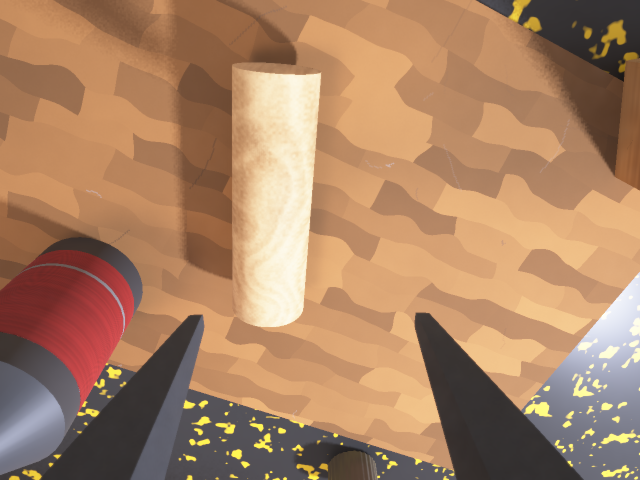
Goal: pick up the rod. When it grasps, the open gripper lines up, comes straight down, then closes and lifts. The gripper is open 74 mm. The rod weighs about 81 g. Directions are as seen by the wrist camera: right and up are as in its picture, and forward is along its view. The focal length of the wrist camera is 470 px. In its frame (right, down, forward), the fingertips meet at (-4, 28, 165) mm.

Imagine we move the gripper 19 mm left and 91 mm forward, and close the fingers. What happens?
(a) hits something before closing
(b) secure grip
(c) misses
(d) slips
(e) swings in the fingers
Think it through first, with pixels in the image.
Open fingertips: (210, 292) and (347, 291)
Their height above the table: 13 mm
Way in: clear.
The fingers overlap it by 25 mm from their tips.
Width at the pads: 37 mm
Once gripped, the pads press on it head-on.
Weight: about 81 g
Center of mass: (272, 200), 55 mm horizontally from the middle of where it's gripped
The pads can hold that.
Answer: b

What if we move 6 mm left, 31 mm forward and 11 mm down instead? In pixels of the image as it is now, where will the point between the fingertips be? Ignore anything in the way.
(298, 334)

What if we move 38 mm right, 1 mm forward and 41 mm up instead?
(417, 202)
